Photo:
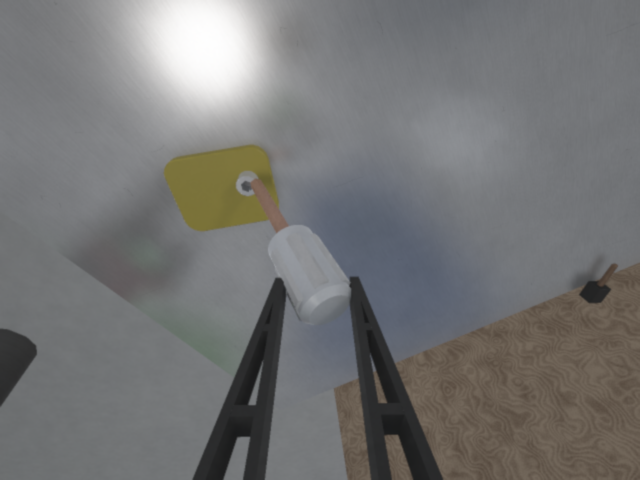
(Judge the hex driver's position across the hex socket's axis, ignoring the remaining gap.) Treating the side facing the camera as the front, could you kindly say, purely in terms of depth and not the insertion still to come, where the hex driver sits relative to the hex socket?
In front of it
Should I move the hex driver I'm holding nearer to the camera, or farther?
I should move it farther.
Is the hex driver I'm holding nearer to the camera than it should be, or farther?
It's nearer than it should be.
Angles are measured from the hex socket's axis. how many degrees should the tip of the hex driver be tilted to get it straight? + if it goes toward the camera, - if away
-3°
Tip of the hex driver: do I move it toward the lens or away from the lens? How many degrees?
Away from the lens, 3°
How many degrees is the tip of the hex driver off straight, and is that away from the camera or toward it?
3°, toward the camera
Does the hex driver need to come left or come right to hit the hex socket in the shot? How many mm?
Left, 5.0 mm
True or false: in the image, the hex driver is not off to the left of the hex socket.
True
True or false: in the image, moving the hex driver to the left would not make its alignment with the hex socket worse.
True
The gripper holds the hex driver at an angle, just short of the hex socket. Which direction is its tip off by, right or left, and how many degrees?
Left, 22 degrees
